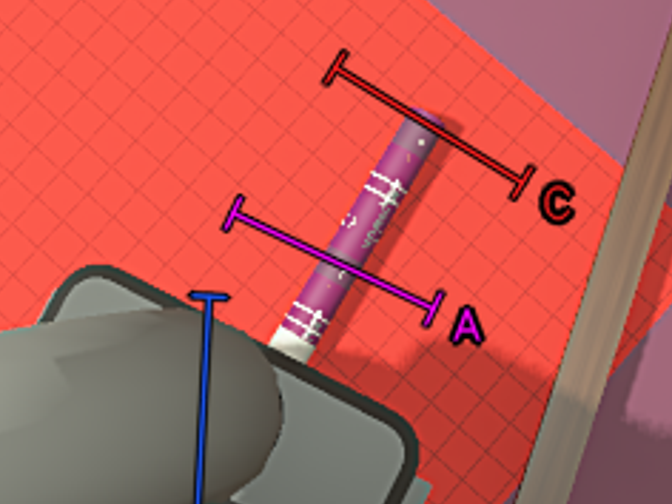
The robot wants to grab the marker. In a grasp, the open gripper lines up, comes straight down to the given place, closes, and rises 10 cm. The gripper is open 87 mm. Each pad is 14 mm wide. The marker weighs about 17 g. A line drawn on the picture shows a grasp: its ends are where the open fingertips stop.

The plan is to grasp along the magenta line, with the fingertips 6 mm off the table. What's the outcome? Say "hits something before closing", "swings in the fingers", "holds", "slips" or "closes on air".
holds
